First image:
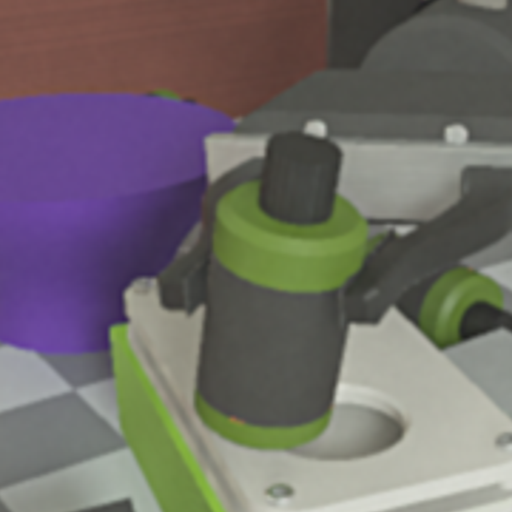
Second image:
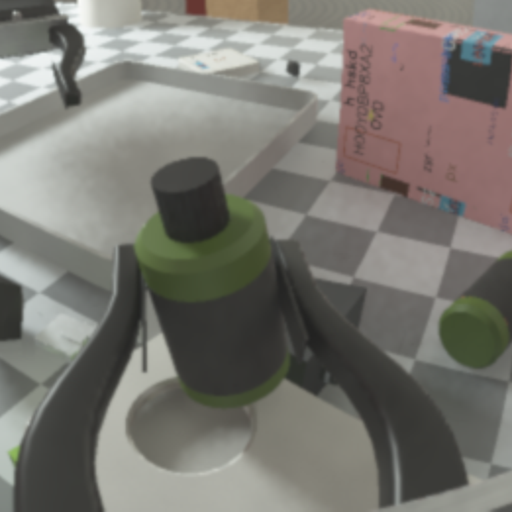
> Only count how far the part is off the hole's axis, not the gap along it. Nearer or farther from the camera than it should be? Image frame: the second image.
farther

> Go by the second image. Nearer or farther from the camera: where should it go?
nearer

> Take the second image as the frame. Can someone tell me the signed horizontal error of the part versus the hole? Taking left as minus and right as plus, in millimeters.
+10 mm

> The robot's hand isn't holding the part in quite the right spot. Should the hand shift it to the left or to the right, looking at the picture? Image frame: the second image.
It should shift it to the left.

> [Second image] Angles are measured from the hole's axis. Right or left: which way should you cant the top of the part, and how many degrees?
Right, 11 degrees

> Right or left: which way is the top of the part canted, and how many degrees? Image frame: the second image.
Left, 11 degrees

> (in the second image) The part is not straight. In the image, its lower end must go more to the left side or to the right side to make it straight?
left
